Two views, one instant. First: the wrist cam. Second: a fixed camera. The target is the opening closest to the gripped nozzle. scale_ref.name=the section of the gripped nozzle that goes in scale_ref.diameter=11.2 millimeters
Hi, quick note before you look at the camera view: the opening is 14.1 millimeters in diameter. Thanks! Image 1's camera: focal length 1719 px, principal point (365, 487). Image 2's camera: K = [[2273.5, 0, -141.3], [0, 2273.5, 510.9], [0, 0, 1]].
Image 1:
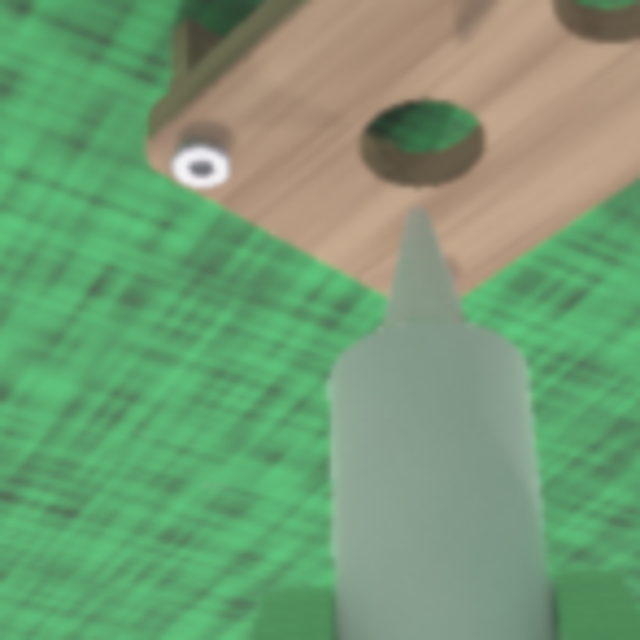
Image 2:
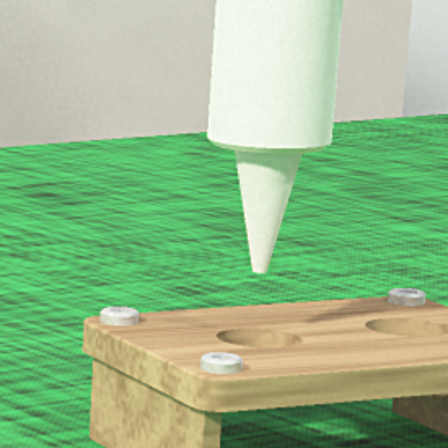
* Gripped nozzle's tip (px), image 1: (417, 214)
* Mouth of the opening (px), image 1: (422, 144)
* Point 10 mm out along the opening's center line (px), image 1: (427, 214)
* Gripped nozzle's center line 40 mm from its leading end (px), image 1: (439, 542)
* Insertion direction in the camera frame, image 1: [-0.03, -0.85, 0.53]
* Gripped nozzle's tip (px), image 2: (259, 271)
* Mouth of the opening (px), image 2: (259, 337)
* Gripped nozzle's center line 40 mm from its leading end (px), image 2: (277, 22)
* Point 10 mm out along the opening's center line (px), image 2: (263, 278)
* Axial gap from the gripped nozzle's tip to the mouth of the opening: 10.8 mm
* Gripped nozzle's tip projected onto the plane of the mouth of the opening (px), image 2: (254, 335)
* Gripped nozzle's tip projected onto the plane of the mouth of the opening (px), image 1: (412, 138)
